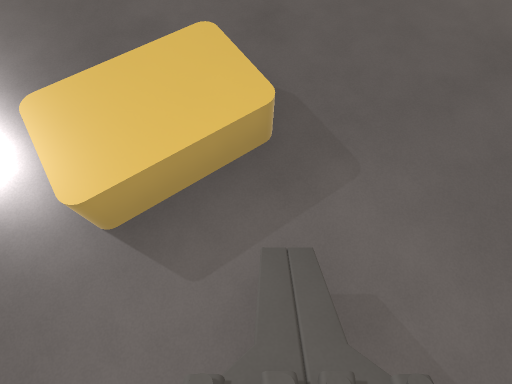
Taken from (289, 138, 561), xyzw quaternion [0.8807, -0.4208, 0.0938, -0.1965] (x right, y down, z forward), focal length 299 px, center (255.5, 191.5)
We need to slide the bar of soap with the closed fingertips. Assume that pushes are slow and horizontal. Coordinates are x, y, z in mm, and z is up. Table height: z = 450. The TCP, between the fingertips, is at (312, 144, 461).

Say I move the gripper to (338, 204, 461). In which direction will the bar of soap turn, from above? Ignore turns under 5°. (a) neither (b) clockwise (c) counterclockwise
c
